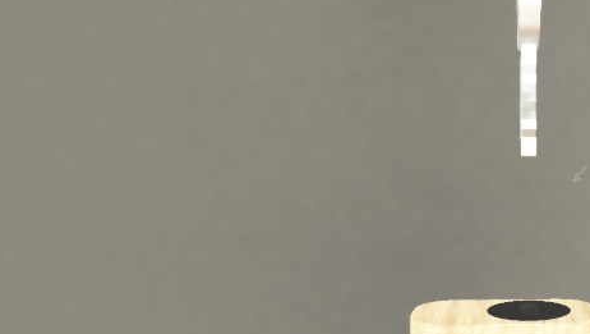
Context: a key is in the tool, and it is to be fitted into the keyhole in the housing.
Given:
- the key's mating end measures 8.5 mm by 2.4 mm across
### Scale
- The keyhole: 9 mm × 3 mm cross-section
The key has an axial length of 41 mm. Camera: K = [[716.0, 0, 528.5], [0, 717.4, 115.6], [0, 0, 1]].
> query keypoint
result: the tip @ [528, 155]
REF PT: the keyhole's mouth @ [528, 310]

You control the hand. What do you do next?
It's lined up and straight, so guide it straight in.
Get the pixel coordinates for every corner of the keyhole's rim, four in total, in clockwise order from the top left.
[519, 304], [536, 303], [538, 316], [520, 317]
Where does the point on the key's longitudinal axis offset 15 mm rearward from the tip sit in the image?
[528, 68]
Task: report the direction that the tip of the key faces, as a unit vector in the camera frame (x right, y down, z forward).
[0.00, 1.00, -0.03]
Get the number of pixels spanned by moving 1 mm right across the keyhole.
5.8
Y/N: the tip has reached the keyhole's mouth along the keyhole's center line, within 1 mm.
no
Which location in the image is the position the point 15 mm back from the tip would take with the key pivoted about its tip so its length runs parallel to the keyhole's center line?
[528, 68]
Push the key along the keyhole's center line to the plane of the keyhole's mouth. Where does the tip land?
[528, 310]
